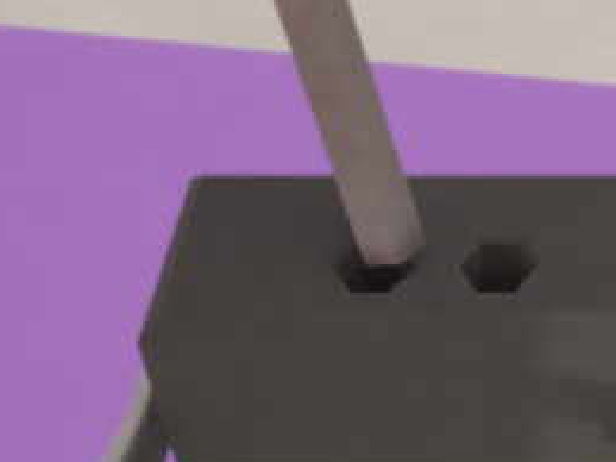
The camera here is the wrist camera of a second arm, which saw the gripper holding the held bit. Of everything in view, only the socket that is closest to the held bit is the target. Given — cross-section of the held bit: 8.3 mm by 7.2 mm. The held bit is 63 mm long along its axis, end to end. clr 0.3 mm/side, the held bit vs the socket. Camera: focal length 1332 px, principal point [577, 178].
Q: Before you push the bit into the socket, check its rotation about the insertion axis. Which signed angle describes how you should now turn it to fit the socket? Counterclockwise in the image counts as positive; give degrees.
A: +13°

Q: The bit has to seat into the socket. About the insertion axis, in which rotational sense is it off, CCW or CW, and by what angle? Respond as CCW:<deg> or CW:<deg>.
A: CW:13

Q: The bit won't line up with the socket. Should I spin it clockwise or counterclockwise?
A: Spin it 13° counterclockwise.

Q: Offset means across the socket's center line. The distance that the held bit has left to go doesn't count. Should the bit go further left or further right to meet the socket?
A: left

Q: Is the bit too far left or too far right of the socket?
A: right

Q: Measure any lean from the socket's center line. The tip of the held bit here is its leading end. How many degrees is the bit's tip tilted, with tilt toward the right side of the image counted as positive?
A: 10°

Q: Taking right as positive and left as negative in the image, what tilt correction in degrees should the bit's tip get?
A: -10°

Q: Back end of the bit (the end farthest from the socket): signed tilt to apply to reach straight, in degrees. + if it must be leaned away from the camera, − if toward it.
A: -16°
